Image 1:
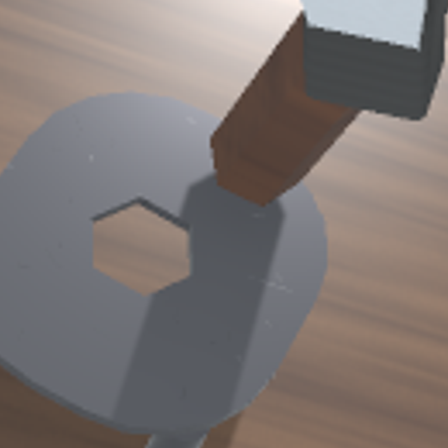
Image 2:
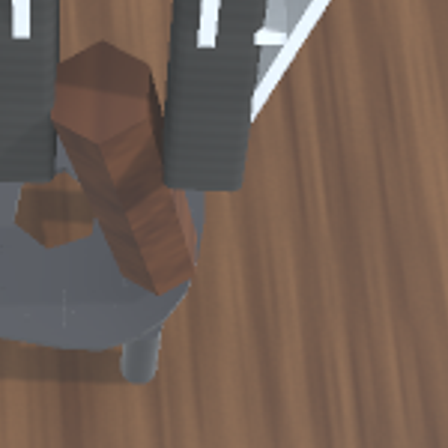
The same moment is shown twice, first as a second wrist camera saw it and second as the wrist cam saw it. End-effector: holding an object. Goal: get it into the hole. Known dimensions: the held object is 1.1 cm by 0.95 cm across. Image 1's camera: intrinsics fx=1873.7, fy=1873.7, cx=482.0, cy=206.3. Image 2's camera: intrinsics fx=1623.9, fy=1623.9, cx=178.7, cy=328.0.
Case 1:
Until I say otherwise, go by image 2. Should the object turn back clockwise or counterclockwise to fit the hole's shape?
clockwise
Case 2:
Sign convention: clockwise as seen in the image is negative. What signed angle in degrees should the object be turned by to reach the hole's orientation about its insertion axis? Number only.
-8
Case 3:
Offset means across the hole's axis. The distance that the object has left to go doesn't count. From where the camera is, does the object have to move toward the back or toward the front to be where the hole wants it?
back
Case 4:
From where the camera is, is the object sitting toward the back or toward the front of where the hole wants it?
front
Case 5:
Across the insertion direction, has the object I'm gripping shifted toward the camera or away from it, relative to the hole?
It has shifted toward the camera.
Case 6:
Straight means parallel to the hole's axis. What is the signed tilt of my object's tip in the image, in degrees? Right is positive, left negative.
9°
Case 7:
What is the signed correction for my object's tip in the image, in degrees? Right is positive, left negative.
-9°
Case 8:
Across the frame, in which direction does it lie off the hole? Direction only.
right
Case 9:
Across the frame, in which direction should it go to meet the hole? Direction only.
left
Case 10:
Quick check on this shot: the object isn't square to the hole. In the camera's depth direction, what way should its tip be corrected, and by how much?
Toward the camera, 6°
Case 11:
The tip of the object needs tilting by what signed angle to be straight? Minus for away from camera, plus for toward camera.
+6°
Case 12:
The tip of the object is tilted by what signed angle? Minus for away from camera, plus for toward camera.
-6°
